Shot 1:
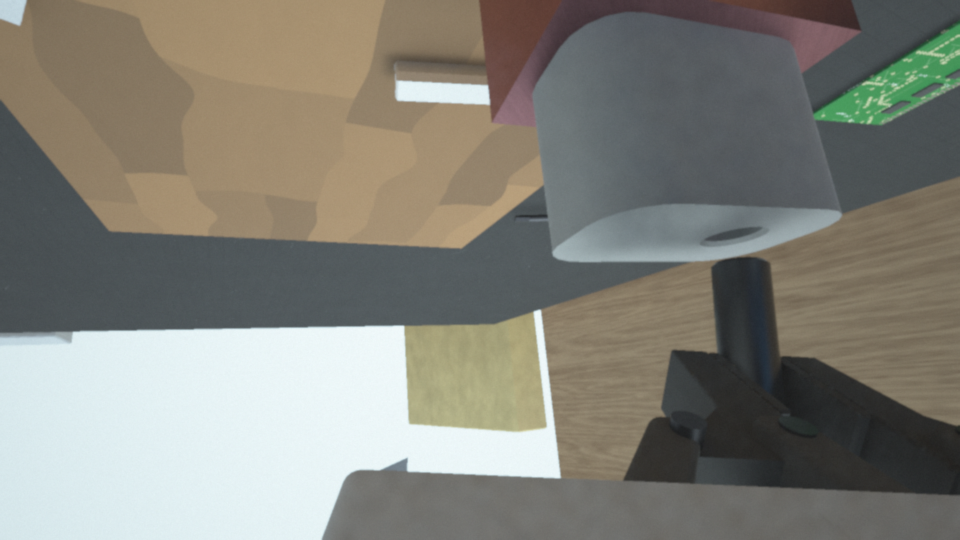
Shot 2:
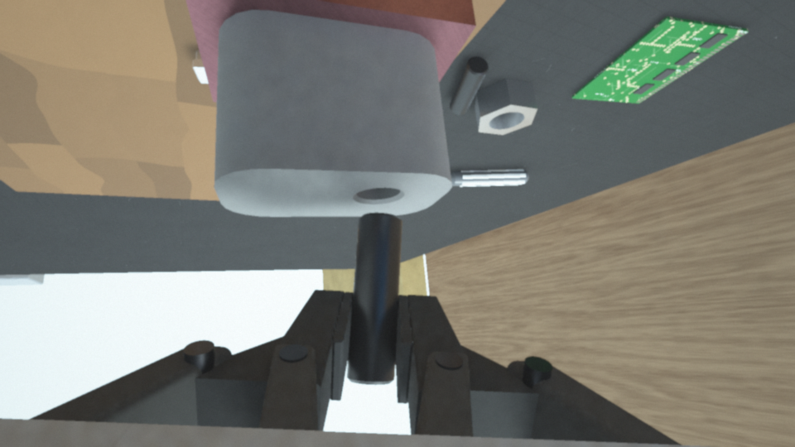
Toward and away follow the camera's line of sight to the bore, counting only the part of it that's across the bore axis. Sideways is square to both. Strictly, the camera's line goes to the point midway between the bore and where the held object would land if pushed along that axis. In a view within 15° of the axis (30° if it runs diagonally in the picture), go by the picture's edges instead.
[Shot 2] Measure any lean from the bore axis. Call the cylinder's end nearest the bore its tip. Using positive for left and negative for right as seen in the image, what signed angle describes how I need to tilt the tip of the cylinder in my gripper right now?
8°
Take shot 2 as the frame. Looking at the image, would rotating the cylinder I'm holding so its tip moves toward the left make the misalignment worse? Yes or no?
No
